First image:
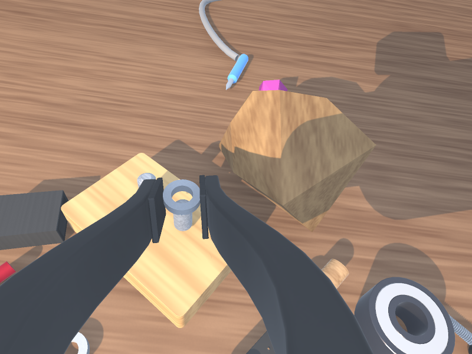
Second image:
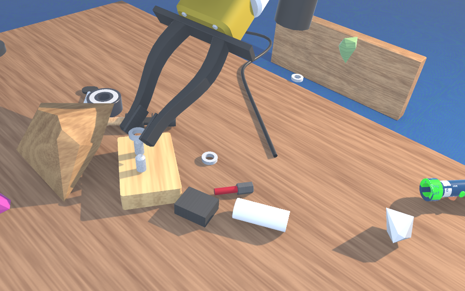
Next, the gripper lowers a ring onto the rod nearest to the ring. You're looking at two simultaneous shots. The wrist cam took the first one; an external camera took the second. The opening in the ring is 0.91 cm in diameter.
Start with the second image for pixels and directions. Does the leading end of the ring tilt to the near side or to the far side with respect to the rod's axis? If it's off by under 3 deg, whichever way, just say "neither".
neither
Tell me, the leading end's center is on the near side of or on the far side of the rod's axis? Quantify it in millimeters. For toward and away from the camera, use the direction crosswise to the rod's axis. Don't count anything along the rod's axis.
0.0 mm
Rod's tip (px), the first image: x=182, y=204
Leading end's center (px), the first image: x=182, y=199
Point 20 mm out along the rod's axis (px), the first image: x=181, y=175
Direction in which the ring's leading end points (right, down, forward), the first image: [-0.11, 0.62, 0.77]
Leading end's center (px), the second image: x=137, y=136
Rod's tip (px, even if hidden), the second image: x=138, y=139
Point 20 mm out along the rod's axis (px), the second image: x=136, y=121
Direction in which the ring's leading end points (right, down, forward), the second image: [-0.07, 0.77, 0.63]
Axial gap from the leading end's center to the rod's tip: 3.6 mm
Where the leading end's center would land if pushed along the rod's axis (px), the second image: x=138, y=139
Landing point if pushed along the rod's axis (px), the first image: x=182, y=204
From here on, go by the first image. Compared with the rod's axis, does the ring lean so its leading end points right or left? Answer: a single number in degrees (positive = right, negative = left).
0
